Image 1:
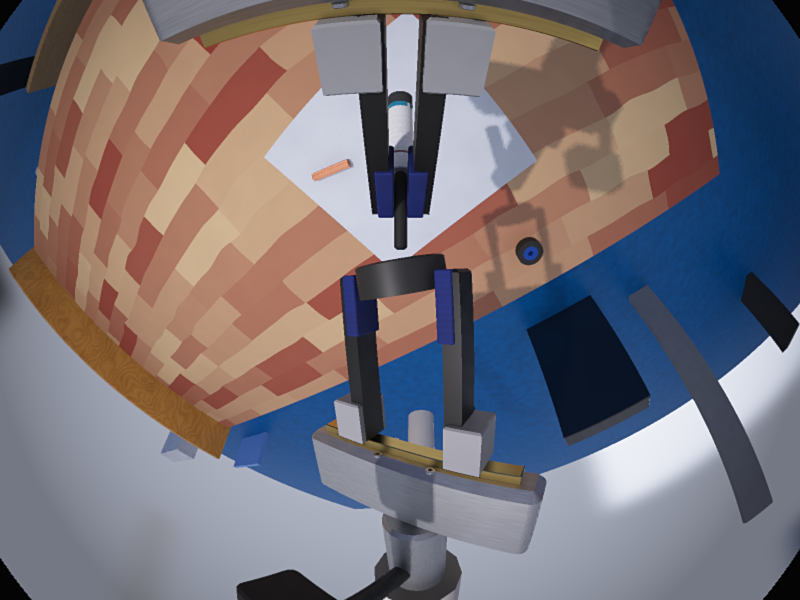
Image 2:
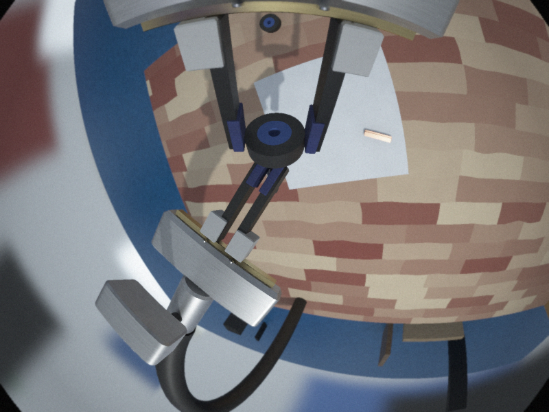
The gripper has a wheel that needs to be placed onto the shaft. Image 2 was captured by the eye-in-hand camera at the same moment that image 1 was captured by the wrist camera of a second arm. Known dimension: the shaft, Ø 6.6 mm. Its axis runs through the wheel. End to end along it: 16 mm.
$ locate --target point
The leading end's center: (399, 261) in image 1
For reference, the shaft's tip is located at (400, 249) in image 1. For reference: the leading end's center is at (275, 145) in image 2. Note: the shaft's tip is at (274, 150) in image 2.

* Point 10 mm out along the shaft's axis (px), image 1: (400, 269)
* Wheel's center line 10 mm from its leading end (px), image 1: (402, 281)
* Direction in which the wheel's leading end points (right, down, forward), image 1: [-0.17, -0.98, -0.05]
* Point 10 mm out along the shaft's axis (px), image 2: (274, 143)
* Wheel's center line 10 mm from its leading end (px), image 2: (274, 137)
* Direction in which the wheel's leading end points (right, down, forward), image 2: [0.09, 0.42, 0.90]
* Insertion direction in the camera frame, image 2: [-0.01, 0.28, 0.96]
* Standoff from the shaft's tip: 6 mm
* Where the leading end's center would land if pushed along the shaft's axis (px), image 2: (275, 149)
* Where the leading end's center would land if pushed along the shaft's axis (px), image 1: (399, 249)

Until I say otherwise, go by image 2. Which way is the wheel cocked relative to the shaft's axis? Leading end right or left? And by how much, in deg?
6° right

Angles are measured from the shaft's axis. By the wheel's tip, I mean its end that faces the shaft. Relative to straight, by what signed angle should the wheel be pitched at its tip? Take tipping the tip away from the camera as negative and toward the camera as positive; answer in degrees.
-9°

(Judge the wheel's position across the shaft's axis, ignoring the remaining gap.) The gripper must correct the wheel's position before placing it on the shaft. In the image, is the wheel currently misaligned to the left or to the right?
To the right

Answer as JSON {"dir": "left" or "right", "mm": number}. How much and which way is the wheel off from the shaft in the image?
{"dir": "right", "mm": 1}

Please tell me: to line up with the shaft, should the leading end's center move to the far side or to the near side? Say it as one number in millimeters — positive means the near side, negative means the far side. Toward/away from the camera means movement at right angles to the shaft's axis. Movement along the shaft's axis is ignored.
1
